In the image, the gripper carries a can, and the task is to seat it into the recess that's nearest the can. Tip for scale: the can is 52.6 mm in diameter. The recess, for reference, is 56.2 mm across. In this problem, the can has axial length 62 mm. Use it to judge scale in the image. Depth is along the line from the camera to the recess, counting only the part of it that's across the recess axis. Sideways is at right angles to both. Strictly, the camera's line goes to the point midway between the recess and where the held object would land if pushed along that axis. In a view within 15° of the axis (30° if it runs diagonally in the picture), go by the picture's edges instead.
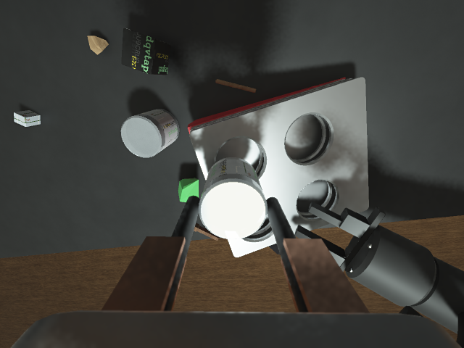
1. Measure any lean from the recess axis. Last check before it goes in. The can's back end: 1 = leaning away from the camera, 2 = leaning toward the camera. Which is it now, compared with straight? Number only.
2

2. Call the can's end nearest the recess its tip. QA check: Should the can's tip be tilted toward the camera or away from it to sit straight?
The tip should be tilted 5° toward the camera.

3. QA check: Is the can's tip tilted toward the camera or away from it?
The tip is tilted 5° away from the camera.

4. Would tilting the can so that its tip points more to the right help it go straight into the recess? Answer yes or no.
no

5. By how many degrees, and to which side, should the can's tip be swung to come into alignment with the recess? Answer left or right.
8 degrees, left

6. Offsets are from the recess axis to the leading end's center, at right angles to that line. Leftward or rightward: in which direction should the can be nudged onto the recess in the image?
Rightward

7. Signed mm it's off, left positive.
18 mm

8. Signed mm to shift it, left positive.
-18 mm

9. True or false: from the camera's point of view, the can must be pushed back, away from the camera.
False

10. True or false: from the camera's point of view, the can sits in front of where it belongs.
False

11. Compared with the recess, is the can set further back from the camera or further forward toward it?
Further back
